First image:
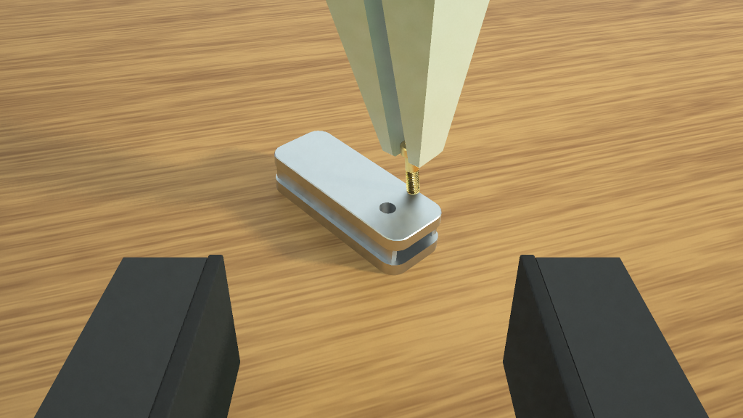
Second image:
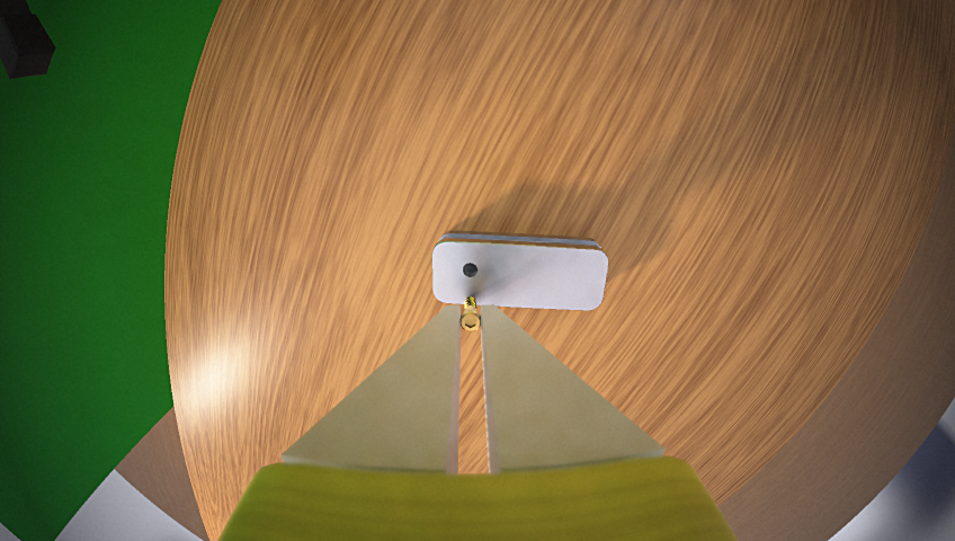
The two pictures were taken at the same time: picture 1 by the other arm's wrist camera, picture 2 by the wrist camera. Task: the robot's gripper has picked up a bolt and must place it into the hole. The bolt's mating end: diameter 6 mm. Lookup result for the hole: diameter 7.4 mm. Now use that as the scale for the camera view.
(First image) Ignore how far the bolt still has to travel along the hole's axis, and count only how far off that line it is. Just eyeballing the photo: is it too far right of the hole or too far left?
It's too far right.
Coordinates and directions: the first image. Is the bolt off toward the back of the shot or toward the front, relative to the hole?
Toward the back
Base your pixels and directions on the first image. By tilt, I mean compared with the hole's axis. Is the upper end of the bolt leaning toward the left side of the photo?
Yes
